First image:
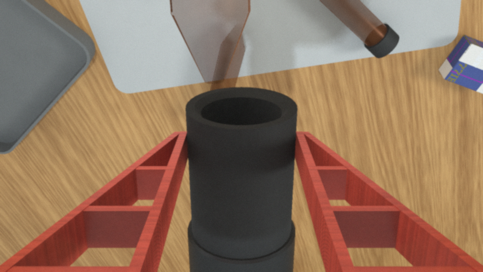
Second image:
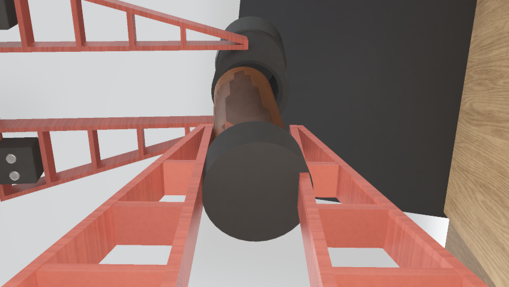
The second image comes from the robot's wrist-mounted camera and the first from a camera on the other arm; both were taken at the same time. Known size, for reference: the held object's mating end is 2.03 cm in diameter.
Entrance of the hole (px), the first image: (241, 105)
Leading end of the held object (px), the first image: (214, 81)
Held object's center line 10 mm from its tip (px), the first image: (212, 44)
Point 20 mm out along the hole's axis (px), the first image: (241, 35)
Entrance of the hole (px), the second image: (250, 92)
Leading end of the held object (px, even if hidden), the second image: (240, 80)
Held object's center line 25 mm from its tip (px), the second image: (243, 100)
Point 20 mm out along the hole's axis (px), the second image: (249, 109)
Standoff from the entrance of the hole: 8.5 mm
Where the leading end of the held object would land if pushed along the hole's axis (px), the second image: (241, 74)
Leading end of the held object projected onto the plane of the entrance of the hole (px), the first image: (214, 110)

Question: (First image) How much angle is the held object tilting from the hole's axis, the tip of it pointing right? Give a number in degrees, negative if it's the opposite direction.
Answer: +1

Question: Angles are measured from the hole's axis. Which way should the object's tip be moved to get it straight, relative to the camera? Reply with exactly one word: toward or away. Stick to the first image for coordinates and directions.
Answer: away

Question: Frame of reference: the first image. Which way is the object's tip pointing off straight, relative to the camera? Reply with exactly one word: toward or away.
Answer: toward

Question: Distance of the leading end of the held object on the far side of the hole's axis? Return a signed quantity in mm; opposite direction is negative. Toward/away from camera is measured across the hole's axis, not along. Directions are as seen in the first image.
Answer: -3.3

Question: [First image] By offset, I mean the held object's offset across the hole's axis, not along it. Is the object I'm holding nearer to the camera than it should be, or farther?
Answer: It's nearer than it should be.

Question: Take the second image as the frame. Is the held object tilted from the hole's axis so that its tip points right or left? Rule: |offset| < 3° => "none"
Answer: Left

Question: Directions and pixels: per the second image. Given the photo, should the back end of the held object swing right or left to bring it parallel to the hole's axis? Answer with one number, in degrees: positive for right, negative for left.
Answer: -4

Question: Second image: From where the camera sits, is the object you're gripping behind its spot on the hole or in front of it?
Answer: In front

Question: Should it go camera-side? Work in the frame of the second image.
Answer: No.
